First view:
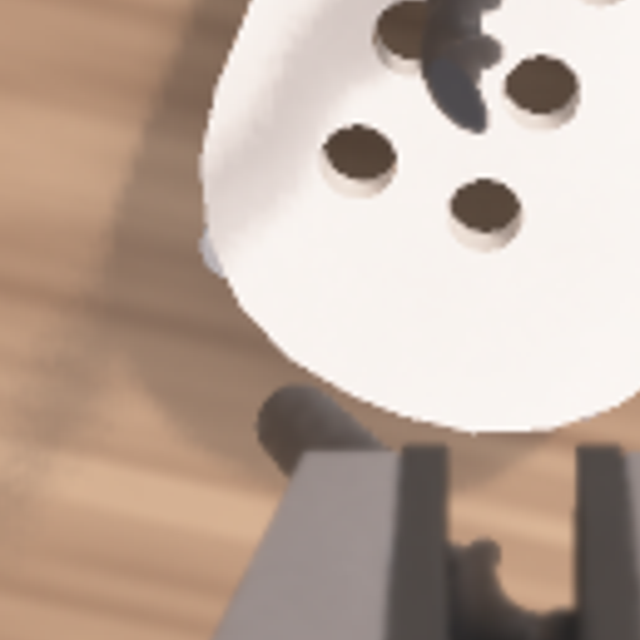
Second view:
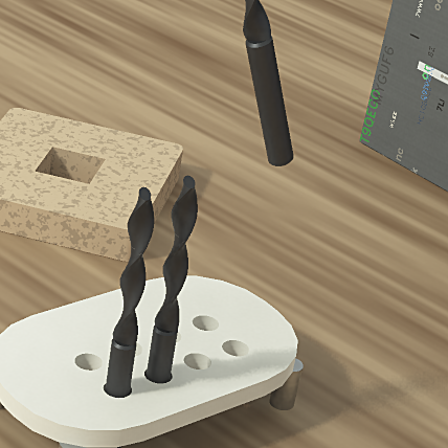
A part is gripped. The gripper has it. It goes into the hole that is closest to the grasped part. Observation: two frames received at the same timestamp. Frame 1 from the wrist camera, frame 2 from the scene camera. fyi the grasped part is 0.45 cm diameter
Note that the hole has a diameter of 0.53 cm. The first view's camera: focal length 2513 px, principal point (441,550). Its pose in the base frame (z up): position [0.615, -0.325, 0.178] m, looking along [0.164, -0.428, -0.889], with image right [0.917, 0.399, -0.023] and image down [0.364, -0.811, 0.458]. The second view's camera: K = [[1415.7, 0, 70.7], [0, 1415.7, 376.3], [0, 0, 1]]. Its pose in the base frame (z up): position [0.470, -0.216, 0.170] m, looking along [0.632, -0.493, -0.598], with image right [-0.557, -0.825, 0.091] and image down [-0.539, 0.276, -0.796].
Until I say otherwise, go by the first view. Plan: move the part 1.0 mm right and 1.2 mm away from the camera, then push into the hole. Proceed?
No. That move goes the wrong way. Swing the part's rear end 11° left and 17° away from the camera, pivoting on its leading end. Move the part 1.0 mm right and 1.2 mm towards the camera. Then guide it straight in.
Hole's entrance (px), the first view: (358,162)
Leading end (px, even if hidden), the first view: (296,423)
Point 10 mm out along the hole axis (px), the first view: (350,212)
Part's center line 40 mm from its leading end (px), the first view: (467,594)
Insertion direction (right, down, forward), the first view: [0.02, -0.46, 0.89]
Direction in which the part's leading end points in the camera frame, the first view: [-0.22, -0.21, 0.95]
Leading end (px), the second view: (281,160)
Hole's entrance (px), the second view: (235,348)
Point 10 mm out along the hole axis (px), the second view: (244,305)
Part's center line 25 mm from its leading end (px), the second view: (258,35)
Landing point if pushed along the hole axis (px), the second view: (243,348)
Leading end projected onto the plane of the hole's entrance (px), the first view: (341,176)
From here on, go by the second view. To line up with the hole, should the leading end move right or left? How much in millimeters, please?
Left, 1.4 mm
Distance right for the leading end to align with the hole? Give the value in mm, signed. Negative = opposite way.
-1.4
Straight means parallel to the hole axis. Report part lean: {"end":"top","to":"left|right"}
{"end":"top","to":"left"}
